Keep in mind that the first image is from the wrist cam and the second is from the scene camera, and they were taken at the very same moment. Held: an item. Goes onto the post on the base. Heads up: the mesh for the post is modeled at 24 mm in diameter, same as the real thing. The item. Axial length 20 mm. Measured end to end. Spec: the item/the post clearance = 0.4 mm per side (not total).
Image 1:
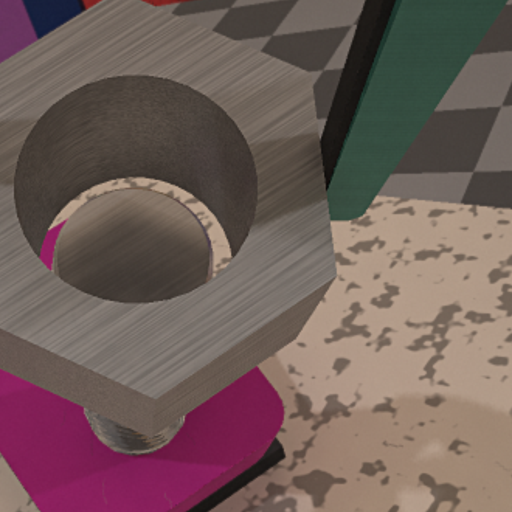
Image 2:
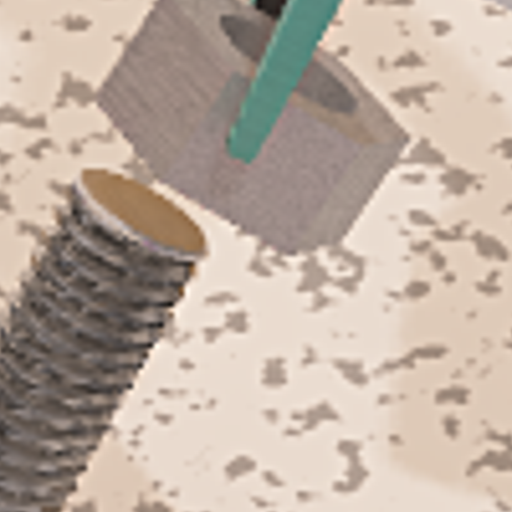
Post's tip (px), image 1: (133, 257)
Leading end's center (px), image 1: (135, 268)
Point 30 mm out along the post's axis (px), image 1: (131, 117)
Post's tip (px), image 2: (143, 209)
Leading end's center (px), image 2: (216, 173)
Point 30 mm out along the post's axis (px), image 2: (237, 41)
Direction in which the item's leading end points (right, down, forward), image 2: [-0.52, 0.84, 0.16]
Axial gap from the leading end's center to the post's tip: 10 mm
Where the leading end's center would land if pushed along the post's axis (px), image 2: (184, 229)
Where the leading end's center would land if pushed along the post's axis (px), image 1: (136, 302)

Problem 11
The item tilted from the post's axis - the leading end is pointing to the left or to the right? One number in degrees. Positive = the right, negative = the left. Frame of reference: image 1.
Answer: 0

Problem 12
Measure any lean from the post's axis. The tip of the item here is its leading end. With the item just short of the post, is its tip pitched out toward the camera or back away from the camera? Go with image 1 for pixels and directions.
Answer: Back away from the camera

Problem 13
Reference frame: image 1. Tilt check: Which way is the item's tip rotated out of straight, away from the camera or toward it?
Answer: The tip is rotated 4° away from the camera.

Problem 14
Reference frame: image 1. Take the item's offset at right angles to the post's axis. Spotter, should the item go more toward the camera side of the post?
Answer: No
